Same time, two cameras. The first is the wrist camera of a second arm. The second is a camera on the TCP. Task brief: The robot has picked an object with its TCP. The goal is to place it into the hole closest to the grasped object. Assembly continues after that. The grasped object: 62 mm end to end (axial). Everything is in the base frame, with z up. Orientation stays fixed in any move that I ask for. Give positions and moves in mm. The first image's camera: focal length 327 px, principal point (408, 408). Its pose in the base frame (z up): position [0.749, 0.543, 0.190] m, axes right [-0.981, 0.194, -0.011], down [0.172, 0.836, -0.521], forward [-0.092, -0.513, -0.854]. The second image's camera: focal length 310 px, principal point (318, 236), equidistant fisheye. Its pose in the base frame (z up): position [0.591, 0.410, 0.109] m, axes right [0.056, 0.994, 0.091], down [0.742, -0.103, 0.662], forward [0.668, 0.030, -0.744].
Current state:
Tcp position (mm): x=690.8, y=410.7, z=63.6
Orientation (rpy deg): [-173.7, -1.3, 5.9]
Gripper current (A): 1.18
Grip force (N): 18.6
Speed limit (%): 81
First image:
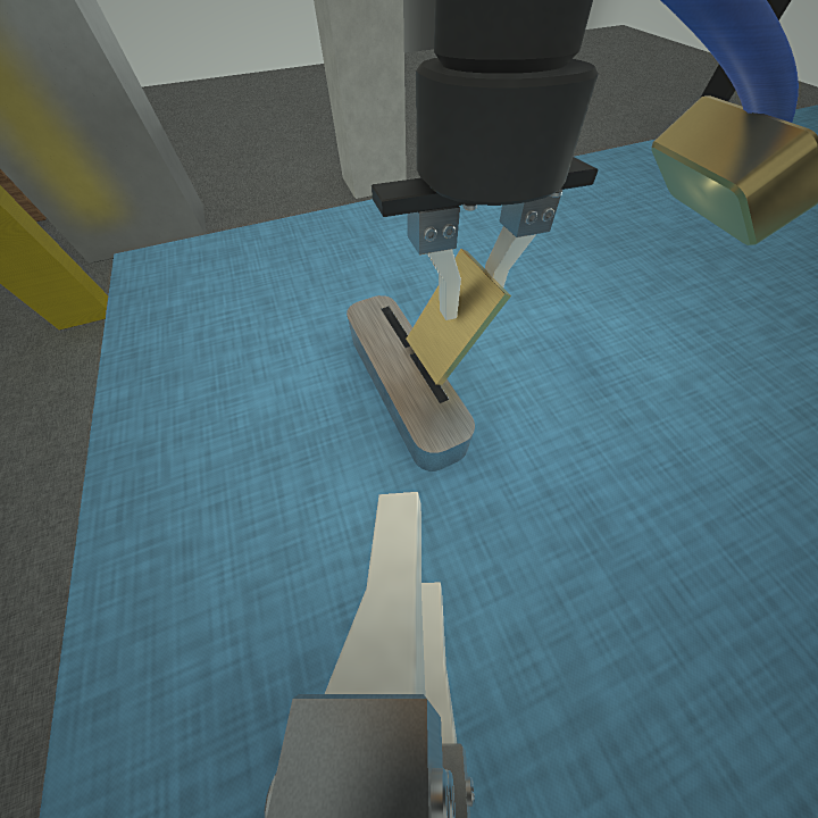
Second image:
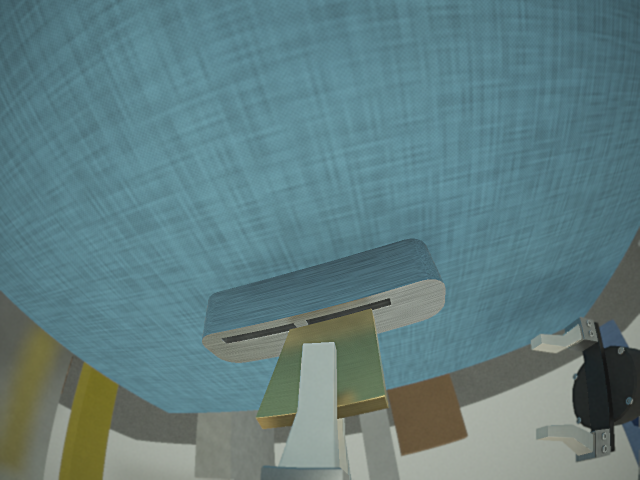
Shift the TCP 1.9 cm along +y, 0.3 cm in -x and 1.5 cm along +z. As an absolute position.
x=687.8, y=429.7, z=78.6
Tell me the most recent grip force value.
18.6 N
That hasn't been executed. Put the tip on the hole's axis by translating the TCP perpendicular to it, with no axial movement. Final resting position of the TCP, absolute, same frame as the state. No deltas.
x=689.5, y=419.5, z=63.6
